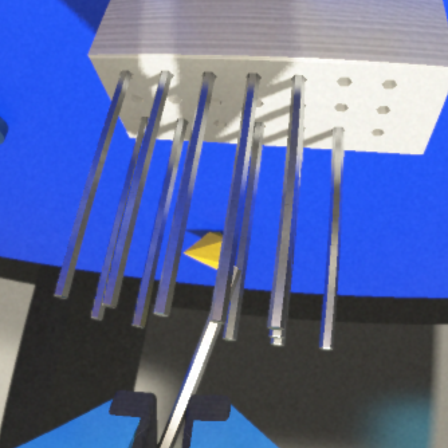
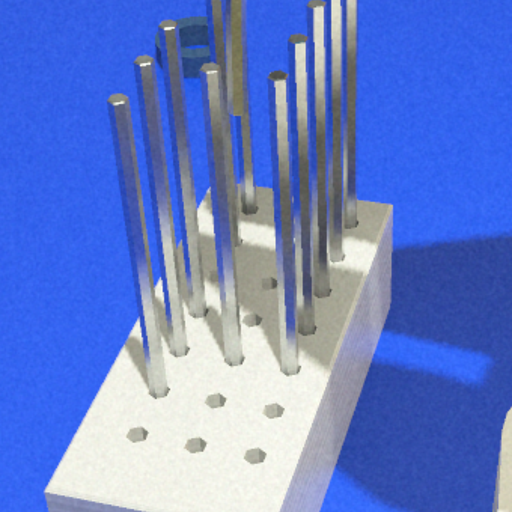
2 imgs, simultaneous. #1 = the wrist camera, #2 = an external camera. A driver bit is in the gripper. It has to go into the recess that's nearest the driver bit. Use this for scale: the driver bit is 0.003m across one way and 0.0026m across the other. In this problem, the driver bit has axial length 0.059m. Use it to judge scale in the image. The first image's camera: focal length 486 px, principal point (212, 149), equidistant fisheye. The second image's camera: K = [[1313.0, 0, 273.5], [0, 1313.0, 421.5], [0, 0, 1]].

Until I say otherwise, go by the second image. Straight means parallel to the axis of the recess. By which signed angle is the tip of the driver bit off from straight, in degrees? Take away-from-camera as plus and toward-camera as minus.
-11°
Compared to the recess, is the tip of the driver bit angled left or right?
Left.
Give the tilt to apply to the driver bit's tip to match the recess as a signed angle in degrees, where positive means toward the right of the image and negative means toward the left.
+3°
